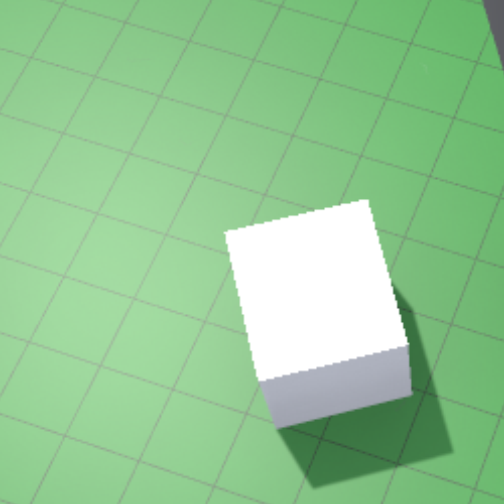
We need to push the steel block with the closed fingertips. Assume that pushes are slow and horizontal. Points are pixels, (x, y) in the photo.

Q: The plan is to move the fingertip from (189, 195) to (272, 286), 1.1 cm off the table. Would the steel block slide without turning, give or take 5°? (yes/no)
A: no
